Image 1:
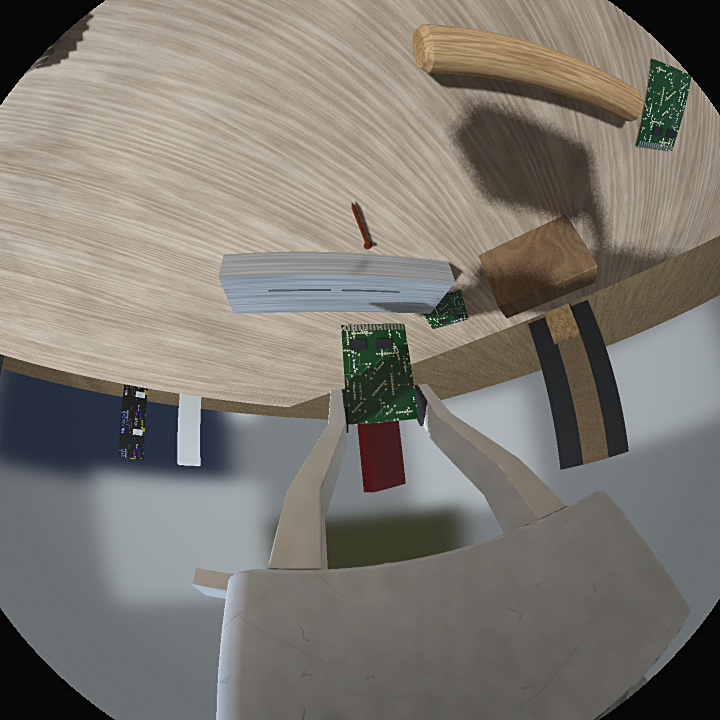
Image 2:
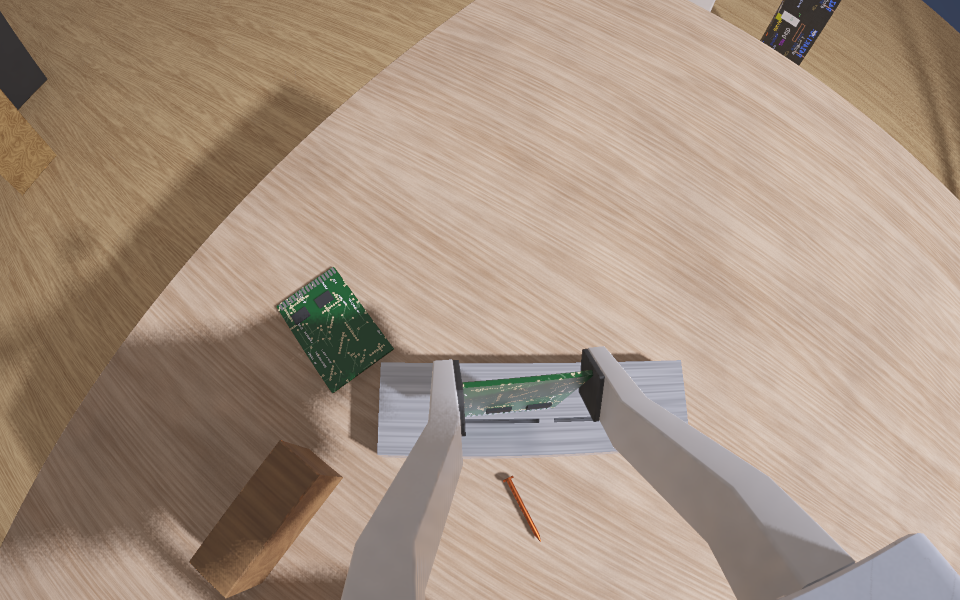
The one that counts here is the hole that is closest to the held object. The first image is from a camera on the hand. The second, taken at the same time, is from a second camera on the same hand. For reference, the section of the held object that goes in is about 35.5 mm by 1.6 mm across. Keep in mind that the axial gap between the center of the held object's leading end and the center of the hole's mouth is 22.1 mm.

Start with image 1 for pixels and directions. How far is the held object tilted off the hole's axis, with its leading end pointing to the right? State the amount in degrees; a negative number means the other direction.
1
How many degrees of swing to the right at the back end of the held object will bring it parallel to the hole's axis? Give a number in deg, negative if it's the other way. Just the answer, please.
1
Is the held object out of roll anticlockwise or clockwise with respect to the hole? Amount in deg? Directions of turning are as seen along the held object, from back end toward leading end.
5 degrees anticlockwise
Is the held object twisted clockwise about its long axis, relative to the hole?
no
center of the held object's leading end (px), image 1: [373, 324]
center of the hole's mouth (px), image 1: [371, 291]
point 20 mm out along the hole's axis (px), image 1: [376, 320]
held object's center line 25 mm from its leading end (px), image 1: [377, 367]
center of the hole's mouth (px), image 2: [496, 421]
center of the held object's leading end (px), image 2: [506, 411]
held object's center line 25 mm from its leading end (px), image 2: [515, 398]
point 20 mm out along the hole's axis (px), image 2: [501, 414]
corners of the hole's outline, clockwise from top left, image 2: [453, 419], [539, 418], [539, 422], [453, 423]
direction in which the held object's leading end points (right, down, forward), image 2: [-0.06, 0.38, 0.92]
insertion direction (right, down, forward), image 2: [-0.05, 0.38, 0.93]
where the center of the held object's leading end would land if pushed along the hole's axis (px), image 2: [501, 419]
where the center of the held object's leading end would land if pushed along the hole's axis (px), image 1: [368, 291]
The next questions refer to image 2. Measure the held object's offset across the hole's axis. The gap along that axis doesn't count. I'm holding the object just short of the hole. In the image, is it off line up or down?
up
